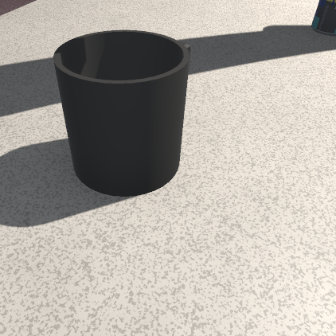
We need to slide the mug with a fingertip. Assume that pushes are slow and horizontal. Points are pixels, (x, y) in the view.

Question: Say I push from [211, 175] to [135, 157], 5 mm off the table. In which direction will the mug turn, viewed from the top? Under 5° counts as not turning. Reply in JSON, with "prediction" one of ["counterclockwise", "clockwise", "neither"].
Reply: {"prediction": "clockwise"}
